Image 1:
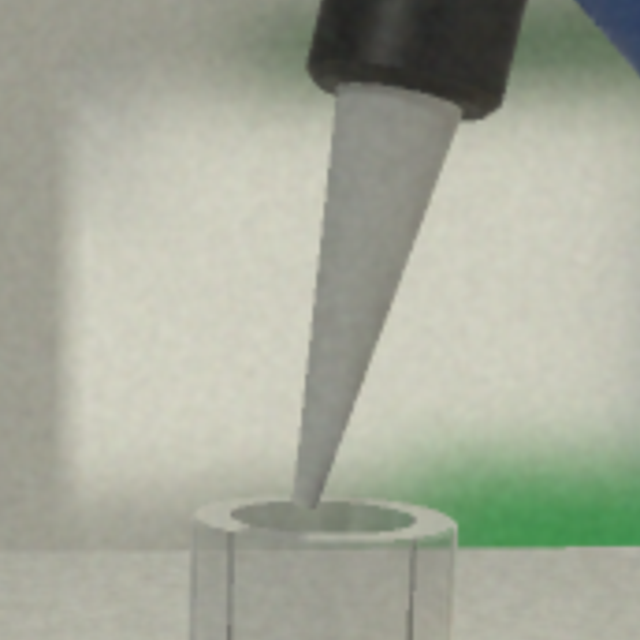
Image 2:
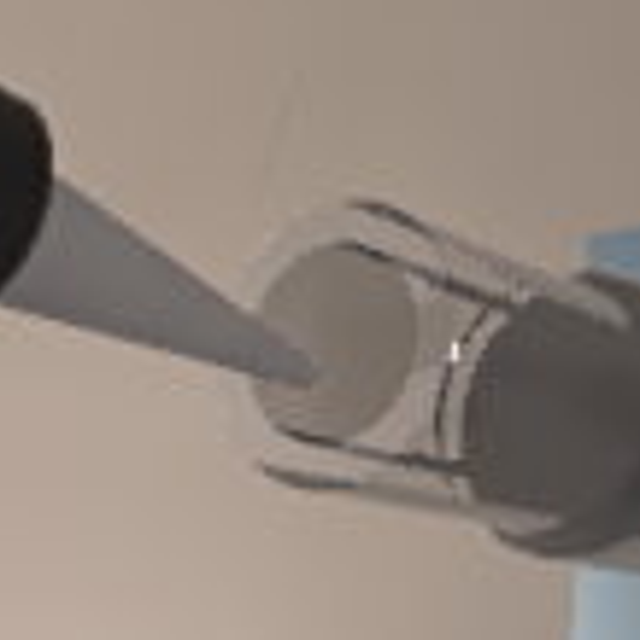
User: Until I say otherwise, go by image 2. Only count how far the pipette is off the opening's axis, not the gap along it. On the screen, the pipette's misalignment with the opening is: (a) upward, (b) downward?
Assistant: (b) downward
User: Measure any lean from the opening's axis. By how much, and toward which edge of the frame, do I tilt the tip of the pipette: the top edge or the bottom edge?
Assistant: 7° toward the top edge
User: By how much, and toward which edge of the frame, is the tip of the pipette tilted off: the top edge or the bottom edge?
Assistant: 7° toward the bottom edge
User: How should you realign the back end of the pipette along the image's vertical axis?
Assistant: Tilt it down
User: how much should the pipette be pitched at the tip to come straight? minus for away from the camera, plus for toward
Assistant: -10°
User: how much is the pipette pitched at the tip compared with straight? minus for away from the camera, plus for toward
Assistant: +10°
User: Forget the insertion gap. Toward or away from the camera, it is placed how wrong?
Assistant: Too far away from the camera
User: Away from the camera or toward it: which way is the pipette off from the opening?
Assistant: away
